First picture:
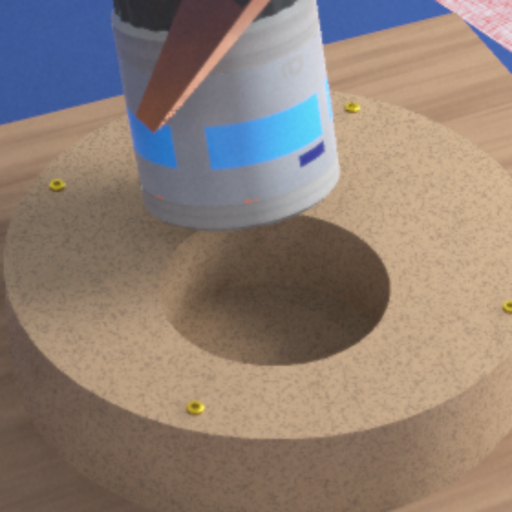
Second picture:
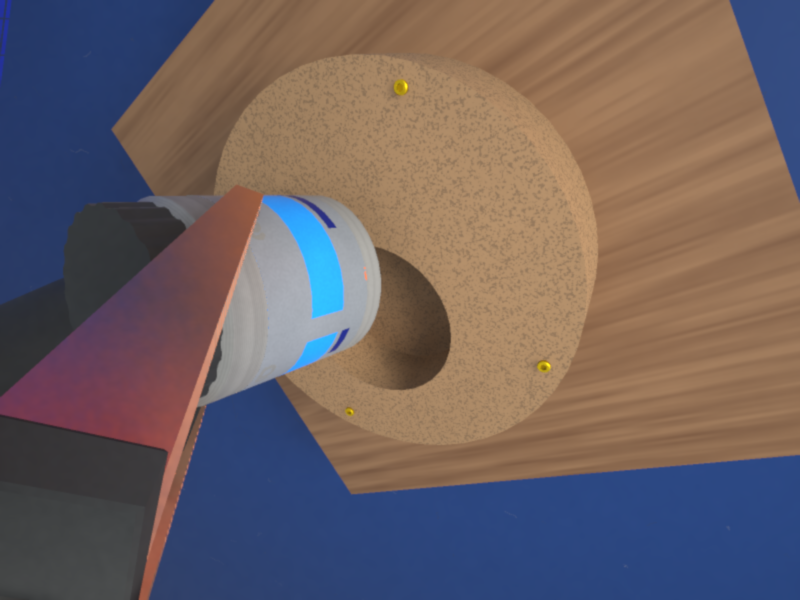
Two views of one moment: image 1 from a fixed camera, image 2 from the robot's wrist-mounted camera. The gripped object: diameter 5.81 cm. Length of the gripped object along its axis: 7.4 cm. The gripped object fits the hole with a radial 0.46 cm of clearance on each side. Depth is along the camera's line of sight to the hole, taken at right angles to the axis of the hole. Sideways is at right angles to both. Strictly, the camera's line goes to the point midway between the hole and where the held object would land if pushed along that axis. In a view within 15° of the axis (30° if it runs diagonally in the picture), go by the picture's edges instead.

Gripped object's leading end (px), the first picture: [242, 190]
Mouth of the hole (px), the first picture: [275, 286]
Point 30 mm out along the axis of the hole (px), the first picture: [276, 207]
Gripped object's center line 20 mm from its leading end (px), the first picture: [233, 128]
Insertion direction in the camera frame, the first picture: [-0.10, 0.78, 0.62]
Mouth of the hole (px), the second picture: [374, 322]
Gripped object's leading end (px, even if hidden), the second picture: [322, 274]
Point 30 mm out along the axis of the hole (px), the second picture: [334, 360]
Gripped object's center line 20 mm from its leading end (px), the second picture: [280, 283]
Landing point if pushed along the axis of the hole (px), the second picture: [342, 260]
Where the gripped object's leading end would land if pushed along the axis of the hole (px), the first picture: [242, 227]
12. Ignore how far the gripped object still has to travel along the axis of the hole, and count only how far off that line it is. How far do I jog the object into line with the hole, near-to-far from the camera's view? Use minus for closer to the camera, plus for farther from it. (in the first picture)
-27 mm
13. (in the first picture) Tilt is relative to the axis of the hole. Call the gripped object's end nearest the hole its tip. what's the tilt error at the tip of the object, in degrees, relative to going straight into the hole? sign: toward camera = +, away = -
+14.2°
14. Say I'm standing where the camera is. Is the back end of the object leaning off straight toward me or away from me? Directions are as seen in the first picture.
Away
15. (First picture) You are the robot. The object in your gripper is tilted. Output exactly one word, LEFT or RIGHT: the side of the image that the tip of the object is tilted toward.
RIGHT
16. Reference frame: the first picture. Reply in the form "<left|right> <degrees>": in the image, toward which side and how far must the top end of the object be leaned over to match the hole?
right 8.5
